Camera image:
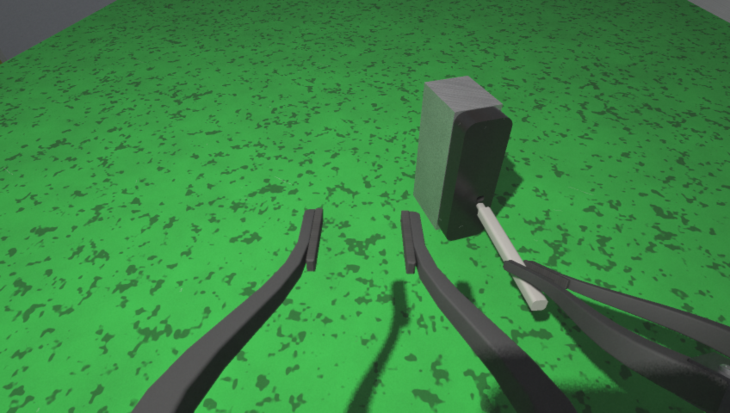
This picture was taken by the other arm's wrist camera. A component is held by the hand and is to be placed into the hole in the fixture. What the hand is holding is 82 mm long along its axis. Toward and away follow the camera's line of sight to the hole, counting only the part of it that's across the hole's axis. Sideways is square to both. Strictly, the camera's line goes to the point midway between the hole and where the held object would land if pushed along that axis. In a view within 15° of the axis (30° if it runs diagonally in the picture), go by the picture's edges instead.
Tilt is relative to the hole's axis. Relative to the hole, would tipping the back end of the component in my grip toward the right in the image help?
Yes
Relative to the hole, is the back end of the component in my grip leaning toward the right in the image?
No
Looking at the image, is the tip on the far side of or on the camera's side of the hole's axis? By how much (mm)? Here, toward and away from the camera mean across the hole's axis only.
Far side, 3.1 mm
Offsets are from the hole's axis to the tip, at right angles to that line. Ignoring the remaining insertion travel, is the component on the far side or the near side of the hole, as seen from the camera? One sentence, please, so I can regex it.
It is on the far side.
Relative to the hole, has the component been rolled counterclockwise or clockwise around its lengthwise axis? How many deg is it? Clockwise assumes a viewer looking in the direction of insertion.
Hard to tell from this view: probably between 19.0° clockwise and 31.0° counterclockwise. I'd look again from closer, or from another side.
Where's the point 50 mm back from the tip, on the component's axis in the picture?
(512, 259)
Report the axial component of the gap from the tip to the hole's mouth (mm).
1.5 mm
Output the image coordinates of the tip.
(479, 205)
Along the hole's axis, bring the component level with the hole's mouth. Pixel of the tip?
(478, 203)
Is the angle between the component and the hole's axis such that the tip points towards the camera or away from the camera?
Away
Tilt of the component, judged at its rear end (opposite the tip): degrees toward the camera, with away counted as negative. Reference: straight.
11.7°
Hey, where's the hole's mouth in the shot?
(480, 198)
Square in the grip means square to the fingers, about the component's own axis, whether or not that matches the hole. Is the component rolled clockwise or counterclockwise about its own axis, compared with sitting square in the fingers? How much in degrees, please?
Can't tell exactly from this view: probably between 13.0° counterclockwise and 63.0° counterclockwise. A closer look or another angle would help.
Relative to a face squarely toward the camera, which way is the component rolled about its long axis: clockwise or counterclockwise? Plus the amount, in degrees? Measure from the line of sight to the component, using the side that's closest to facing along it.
Unclear from this view: somewhere between 48.0° clockwise and 2.0° counterclockwise. A closer look or another angle would help.
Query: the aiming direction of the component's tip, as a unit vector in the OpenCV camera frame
[-0.10, -0.58, 0.81]
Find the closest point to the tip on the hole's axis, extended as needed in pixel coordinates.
(481, 200)
